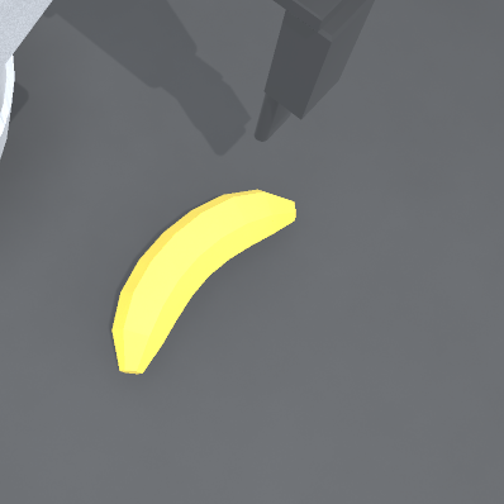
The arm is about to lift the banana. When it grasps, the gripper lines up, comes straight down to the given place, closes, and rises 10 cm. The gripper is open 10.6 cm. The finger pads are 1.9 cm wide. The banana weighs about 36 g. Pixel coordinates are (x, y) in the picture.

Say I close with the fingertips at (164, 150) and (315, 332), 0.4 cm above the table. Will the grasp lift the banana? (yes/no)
yes
